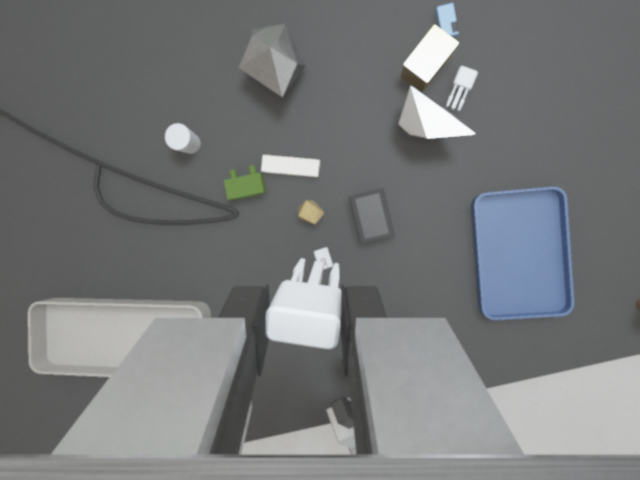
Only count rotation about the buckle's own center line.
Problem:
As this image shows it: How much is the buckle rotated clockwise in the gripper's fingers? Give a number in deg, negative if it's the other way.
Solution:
6

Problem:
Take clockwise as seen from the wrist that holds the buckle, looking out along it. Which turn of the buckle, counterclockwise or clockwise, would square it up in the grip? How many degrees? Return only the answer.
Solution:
Counterclockwise, 6 deg

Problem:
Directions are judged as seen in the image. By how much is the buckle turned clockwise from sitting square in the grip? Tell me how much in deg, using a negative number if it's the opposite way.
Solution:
6
